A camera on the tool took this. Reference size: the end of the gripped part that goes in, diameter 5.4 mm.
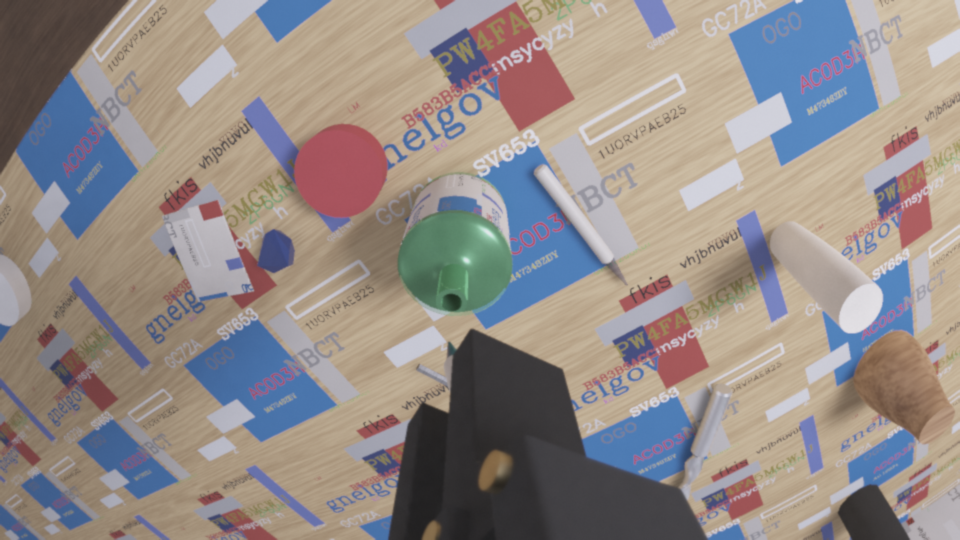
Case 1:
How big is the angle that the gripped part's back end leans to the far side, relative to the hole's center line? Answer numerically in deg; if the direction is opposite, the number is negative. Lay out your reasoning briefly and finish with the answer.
Tip at (449, 343)
10 mm back along its center line: (453, 355)
If it were straight, that would be at (447, 363)
The difference has a component of 8.1 px to the near side
At about 2.91 px/mm, that's 8.1 / 2.91 = 2.8 mm
Its back end leans asin(2.8 / 10) = 16° that way, so its tip points to the far side
Final answer: -16

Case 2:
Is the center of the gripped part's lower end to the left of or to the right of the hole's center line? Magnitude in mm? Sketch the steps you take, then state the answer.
Tip at (449, 343), hole at (451, 302)
Gap along the axis ≈ 24.7 mm
Pushed straight in, it lands at (452, 300)
Its miss has a component of 1.3 px right
Scale that way ≈ 3.02 px/mm
Offset = 1.3 / 3.02 = 0.4 mm
Final answer: right, 0.4 mm

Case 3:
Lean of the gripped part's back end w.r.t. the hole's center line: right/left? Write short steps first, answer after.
Tip at (449, 343)
10 mm back along its center line: (453, 355)
If it were straight, that would be at (447, 363)
The difference has a component of 4.7 px right
At about 3.65 px/mm, that's 4.7 / 3.65 = 1.3 mm
Its back end leans asin(1.3 / 10) = 7° that way, so its tip points left
Final answer: right

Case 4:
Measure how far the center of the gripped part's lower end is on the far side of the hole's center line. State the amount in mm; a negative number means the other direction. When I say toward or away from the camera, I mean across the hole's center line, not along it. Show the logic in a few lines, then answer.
Tip at (449, 343), hole at (451, 302)
Gap along the axis ≈ 24.7 mm
Pushed straight in, it lands at (452, 300)
Its miss has a component of 2.4 px to the near side
Scale that way ≈ 2.6 px/mm
Offset = 2.4 / 2.6 = 0.9 mm
Final answer: -0.9
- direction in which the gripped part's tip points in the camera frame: [-0.16, -0.20, 0.97]
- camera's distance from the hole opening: 17.7 cm
